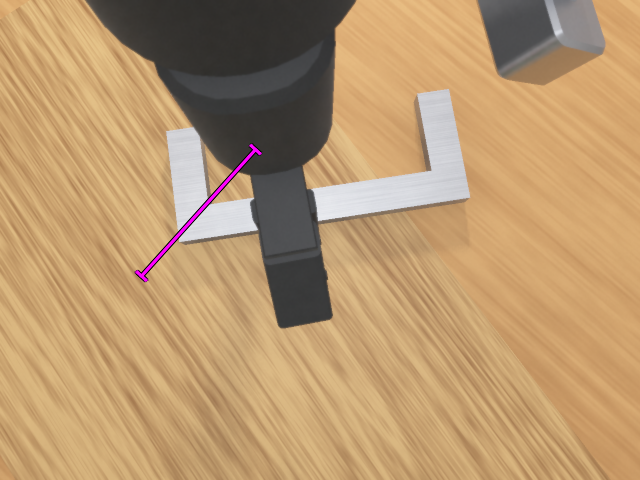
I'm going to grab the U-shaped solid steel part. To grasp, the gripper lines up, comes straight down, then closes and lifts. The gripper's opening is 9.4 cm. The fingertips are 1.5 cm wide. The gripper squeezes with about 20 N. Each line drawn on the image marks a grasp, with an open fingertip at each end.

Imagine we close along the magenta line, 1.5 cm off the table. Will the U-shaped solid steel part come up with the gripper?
No.
